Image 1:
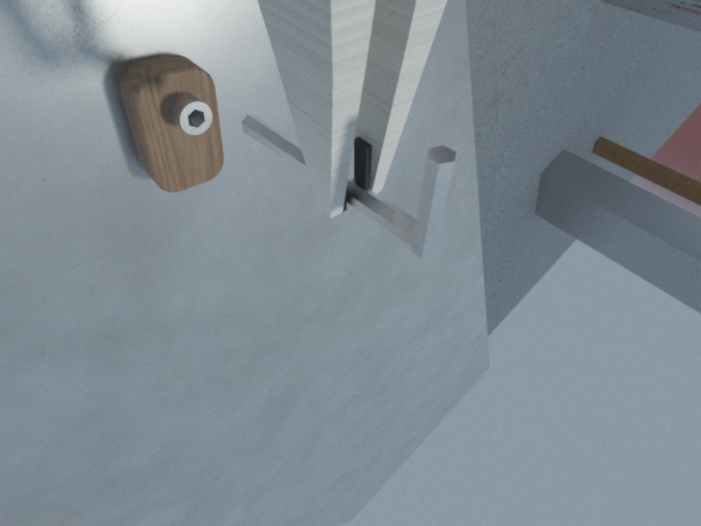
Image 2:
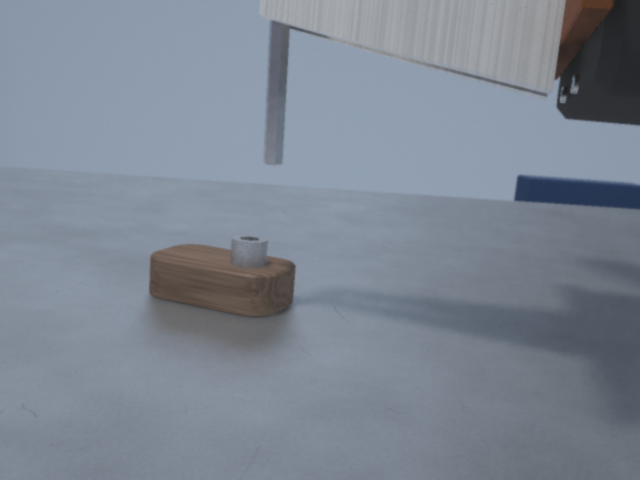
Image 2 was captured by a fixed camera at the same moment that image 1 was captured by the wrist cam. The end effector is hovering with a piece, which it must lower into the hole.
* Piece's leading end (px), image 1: [248, 122]
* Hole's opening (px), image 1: [196, 118]
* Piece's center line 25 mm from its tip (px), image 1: [299, 156]
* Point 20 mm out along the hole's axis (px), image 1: [225, 143]
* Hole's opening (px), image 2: [249, 238]
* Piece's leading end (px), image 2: [272, 163]
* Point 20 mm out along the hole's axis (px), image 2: [253, 179]
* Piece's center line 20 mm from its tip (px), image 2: [275, 100]
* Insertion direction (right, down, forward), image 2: [-0.08, 0.98, 0.19]
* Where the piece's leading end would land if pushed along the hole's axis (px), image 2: [266, 245]
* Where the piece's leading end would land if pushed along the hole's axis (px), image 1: [206, 91]
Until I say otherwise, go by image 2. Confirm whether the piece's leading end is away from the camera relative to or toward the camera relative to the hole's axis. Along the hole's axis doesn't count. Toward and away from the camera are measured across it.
Toward
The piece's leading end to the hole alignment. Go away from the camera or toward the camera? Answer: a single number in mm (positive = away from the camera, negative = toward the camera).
8.7
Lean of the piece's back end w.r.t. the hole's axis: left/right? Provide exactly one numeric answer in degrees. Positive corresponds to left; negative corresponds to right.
1
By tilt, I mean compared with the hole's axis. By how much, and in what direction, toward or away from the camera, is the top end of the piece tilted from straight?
3° toward the camera
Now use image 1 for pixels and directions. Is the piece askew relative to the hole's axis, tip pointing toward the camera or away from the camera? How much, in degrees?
Toward, 2°
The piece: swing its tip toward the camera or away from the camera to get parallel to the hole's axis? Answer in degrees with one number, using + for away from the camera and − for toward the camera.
2
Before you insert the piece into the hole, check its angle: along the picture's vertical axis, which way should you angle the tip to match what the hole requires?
Up
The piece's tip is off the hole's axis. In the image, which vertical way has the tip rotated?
Down
